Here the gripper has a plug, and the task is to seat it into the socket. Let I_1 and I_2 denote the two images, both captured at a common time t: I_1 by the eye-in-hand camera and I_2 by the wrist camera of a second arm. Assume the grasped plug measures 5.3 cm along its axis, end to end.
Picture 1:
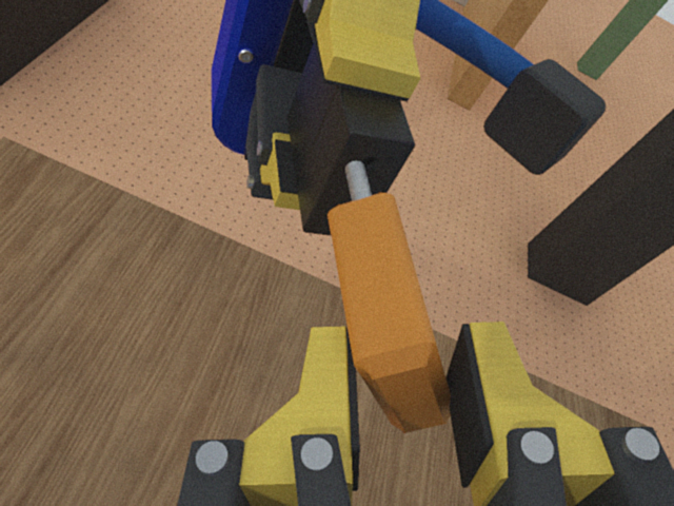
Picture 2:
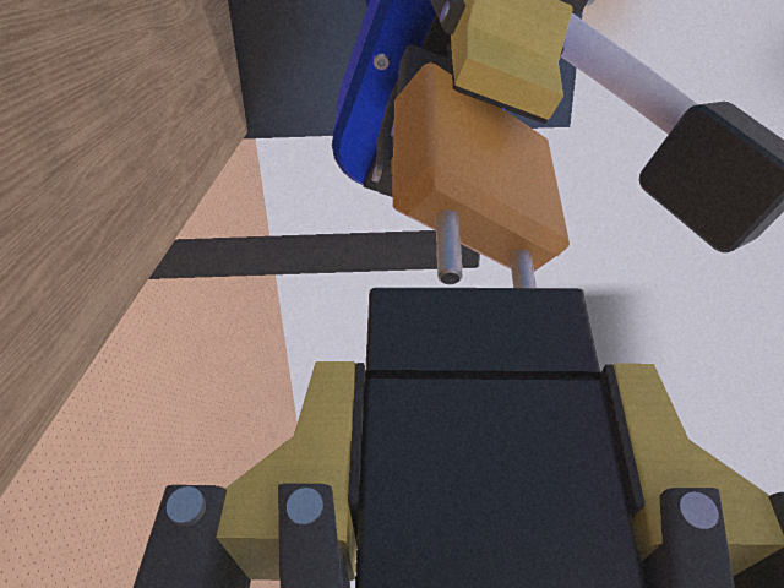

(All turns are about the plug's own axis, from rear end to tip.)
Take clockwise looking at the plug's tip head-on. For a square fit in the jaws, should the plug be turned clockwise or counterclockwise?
Counterclockwise
